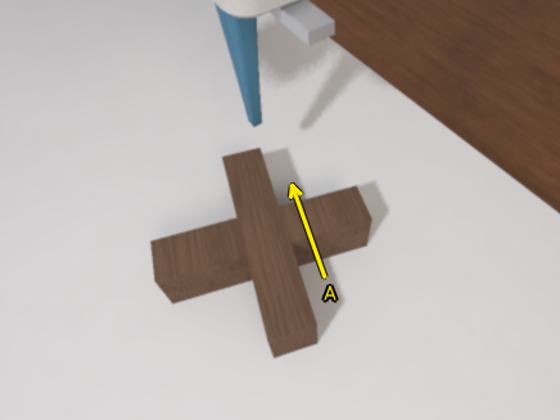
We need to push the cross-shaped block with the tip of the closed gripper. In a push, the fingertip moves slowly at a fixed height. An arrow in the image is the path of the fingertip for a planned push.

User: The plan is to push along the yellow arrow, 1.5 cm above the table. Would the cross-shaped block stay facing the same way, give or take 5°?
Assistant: No
